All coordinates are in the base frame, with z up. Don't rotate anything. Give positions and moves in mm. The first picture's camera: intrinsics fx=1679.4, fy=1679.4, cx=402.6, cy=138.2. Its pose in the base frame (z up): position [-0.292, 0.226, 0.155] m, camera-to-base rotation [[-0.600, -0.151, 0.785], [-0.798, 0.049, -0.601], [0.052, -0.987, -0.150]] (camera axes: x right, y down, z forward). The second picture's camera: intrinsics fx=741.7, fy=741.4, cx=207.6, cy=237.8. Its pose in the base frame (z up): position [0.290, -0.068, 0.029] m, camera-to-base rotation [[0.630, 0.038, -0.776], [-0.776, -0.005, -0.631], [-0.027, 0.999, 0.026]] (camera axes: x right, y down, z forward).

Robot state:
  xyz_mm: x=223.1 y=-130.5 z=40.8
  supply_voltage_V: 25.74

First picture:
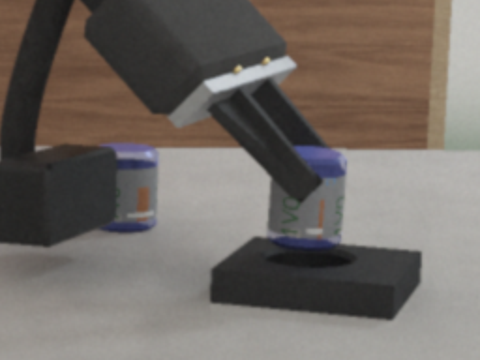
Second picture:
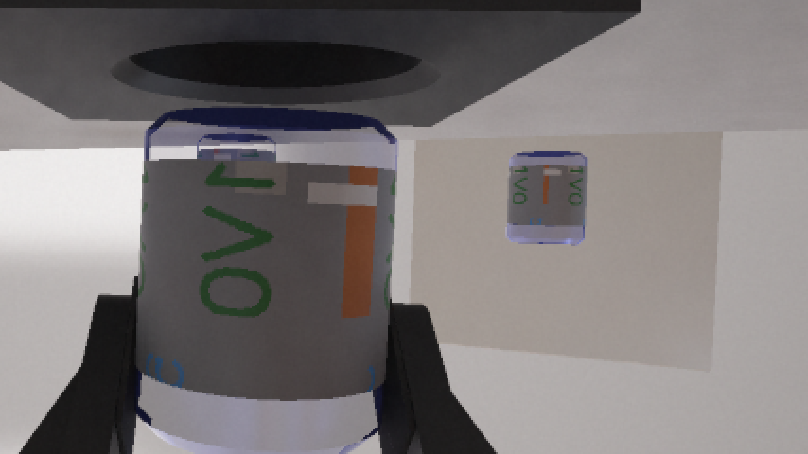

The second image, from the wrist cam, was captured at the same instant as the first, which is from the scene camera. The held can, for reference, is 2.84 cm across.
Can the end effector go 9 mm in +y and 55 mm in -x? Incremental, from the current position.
x=-55.0 y=9.0 z=0.0

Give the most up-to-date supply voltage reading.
25.74 V

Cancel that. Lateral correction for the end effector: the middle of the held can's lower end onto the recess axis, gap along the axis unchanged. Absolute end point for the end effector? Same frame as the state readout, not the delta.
x=221.5 y=-132.1 z=40.8
